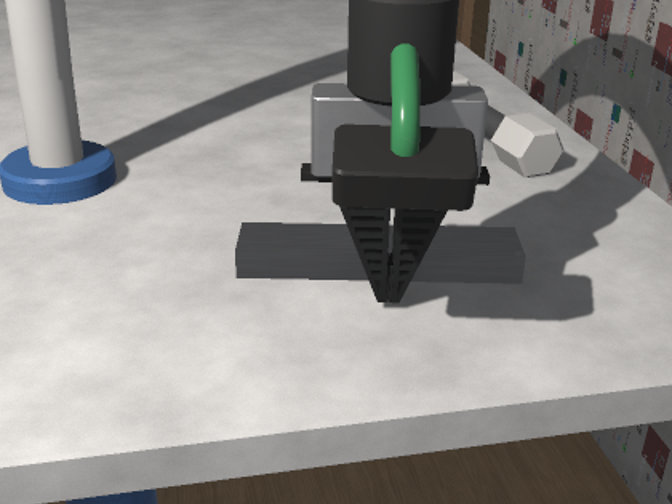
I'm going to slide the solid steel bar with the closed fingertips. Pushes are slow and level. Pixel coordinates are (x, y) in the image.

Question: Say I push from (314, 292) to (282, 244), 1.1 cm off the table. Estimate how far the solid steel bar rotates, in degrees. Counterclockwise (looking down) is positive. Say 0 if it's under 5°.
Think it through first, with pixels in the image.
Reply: In the image, it goes mostly up.
The center of mass is at (378, 252).
The push's line passes left of the center of mass.
Pushing up, left of the center of mass, turns it clockwise.
Answer: -19
